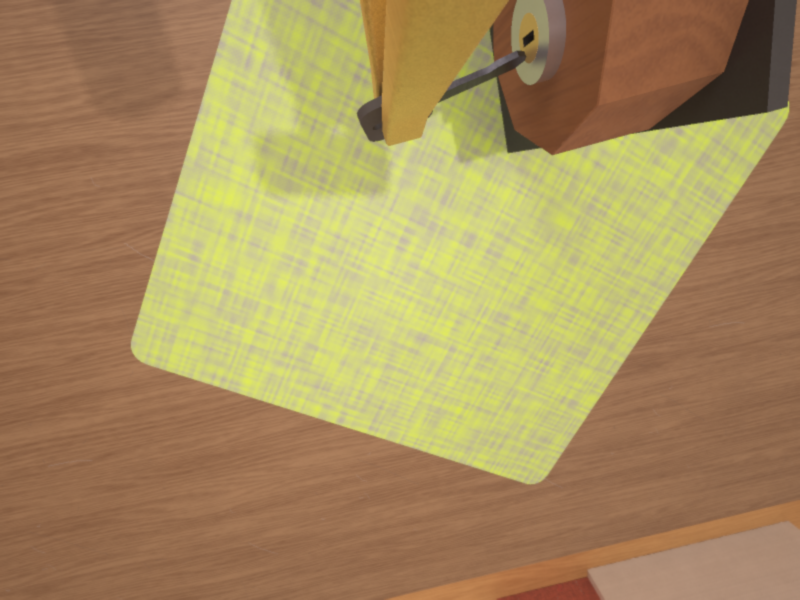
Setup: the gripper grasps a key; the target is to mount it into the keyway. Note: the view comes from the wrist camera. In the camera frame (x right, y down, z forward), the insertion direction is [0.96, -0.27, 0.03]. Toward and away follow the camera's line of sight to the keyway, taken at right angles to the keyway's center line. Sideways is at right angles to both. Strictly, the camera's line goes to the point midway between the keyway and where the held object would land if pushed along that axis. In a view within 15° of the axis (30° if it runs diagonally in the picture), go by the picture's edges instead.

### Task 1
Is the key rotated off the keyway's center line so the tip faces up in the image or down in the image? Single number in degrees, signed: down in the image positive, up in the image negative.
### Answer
-8.9

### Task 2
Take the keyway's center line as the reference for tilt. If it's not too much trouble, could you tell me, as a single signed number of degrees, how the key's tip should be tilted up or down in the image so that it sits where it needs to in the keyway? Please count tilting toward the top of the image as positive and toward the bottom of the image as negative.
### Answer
-8.9°

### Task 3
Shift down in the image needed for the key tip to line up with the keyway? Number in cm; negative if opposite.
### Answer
-0.4

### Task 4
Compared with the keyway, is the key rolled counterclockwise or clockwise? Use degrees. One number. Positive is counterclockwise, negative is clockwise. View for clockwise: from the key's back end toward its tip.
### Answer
17.5

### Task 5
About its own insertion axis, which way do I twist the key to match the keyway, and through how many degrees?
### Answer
Clockwise, through 17.5 degrees.

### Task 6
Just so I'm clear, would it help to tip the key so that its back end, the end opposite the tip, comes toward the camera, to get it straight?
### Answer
Yes

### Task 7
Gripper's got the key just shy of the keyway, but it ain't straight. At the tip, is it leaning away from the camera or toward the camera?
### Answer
Toward

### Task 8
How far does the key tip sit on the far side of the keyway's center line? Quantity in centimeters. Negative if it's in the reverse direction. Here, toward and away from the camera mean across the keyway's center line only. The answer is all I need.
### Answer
0.2
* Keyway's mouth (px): (528, 38)
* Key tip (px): (524, 55)
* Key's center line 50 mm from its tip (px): (380, 120)
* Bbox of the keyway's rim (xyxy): [522, 28, 534, 48]
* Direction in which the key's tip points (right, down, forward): [0.93, -0.35, -0.13]
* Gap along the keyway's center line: 0.0 cm
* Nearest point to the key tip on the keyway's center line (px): (527, 39)
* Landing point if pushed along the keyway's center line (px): (525, 55)
